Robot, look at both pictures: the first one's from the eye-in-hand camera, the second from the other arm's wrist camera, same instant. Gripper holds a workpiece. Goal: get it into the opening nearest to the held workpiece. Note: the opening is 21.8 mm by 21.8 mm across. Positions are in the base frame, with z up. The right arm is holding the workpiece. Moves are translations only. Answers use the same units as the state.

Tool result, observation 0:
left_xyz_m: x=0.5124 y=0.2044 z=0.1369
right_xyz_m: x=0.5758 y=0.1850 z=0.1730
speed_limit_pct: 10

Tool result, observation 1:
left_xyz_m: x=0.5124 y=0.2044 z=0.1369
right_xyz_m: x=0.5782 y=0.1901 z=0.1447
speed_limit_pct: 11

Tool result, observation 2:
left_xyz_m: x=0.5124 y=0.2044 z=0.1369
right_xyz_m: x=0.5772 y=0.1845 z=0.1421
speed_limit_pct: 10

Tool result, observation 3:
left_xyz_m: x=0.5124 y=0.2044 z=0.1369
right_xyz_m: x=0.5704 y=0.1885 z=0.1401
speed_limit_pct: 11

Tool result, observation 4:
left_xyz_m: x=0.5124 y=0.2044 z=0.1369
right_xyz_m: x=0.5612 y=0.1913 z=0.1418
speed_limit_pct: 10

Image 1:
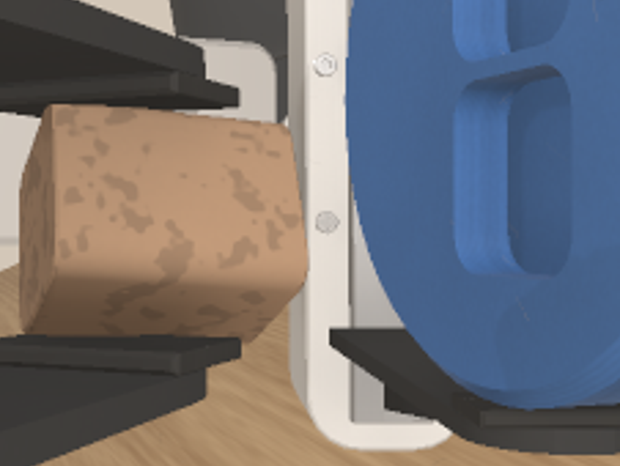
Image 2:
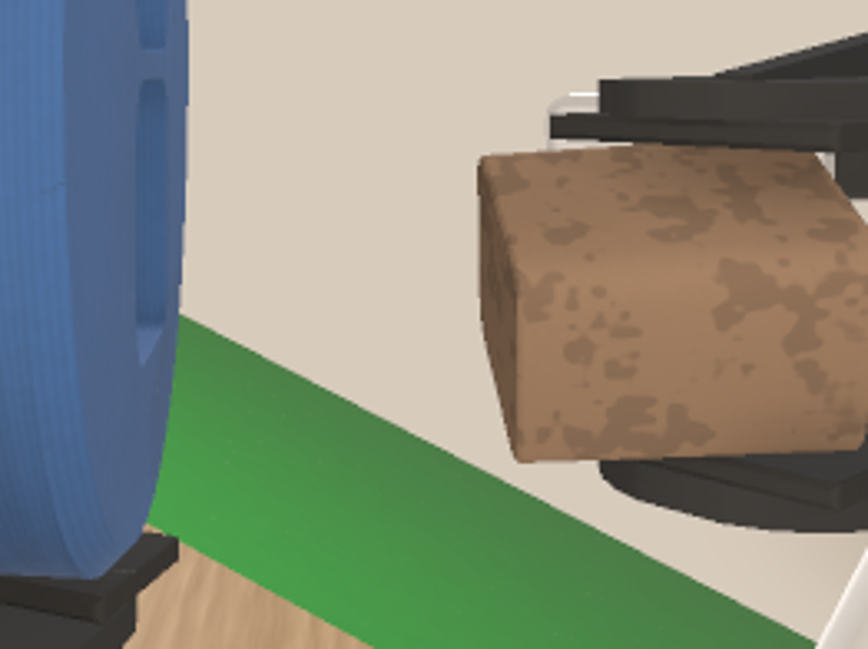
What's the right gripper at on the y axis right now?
0.1913 m

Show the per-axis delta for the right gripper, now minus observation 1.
x=-0.0170 y=0.0012 z=-0.0029

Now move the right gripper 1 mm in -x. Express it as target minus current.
x=-0.0010 y=0.0000 z=0.0000
